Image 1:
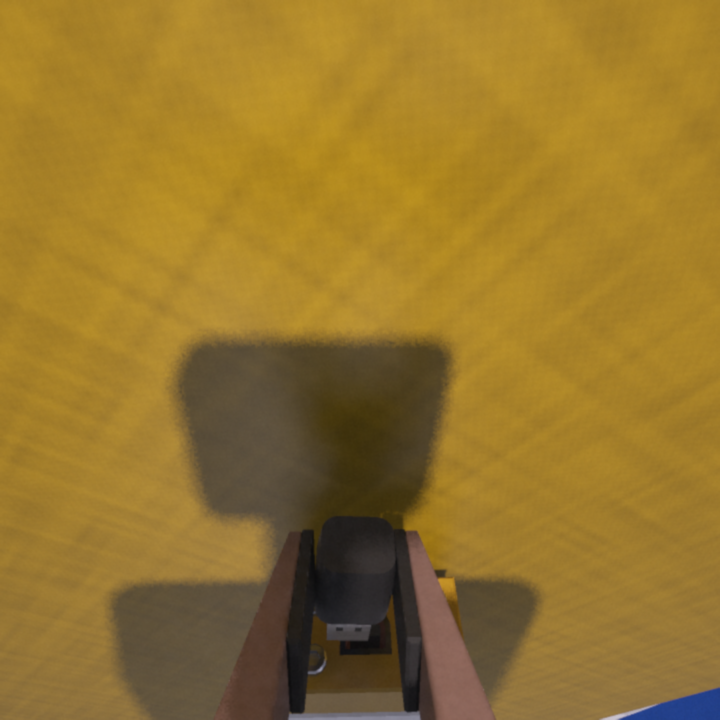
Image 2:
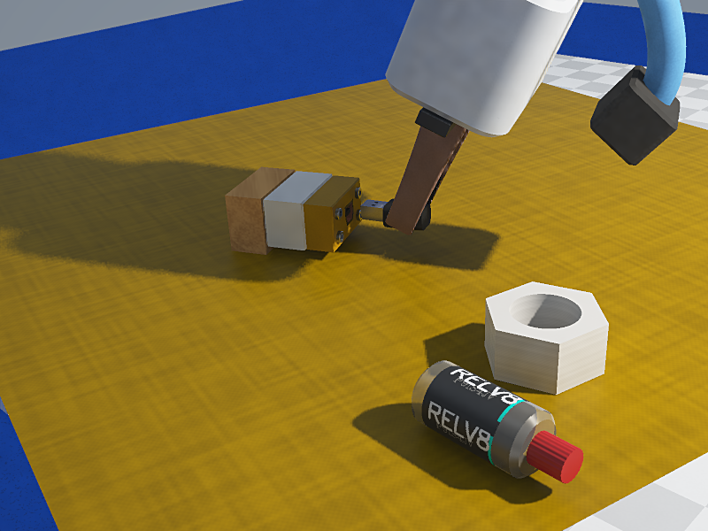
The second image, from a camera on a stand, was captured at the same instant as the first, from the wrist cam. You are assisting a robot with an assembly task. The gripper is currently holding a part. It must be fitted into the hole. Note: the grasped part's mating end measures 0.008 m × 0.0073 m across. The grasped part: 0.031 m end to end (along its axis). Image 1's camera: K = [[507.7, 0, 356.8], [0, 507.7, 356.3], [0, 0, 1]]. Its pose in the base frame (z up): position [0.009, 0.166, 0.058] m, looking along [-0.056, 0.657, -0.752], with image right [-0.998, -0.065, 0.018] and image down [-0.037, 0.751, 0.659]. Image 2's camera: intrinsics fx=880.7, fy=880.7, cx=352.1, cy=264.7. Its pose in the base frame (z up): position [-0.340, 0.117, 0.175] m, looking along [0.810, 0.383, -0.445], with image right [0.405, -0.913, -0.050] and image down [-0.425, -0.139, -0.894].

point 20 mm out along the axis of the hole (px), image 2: (390, 217)
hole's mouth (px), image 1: (365, 628)
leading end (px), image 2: (363, 209)
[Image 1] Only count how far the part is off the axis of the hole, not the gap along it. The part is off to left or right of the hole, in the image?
Left
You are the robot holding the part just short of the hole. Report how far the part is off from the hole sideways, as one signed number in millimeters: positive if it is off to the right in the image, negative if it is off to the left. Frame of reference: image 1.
-4 mm
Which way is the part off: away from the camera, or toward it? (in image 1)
toward
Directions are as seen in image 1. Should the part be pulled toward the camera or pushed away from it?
pushed
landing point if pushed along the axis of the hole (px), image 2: (352, 208)
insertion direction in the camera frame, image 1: [0.00, 0.75, 0.66]
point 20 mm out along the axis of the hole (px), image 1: (366, 585)
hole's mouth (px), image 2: (349, 212)
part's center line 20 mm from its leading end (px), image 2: (404, 214)
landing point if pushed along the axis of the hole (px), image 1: (347, 632)
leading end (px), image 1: (347, 621)
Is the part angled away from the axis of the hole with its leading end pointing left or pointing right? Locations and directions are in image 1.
left
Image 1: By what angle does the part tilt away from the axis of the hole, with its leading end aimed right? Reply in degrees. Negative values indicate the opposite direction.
-4
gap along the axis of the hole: 6 mm
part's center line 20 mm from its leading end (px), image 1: (353, 574)
